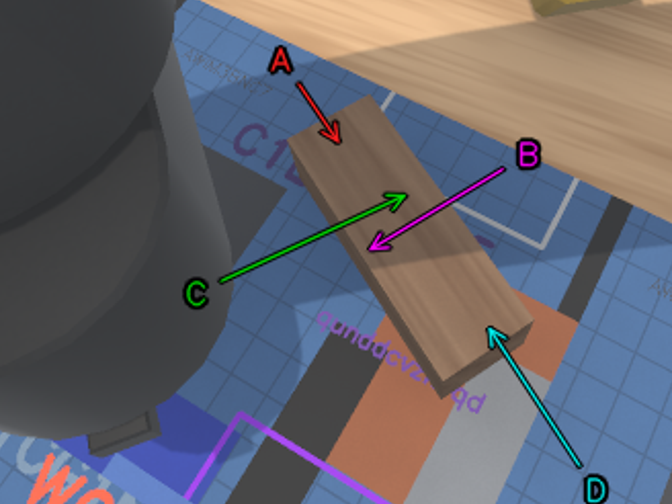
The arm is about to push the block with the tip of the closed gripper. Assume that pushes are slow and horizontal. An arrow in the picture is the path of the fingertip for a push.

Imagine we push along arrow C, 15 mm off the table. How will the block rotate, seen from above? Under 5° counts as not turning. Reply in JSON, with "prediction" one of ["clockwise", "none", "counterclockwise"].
{"prediction": "clockwise"}
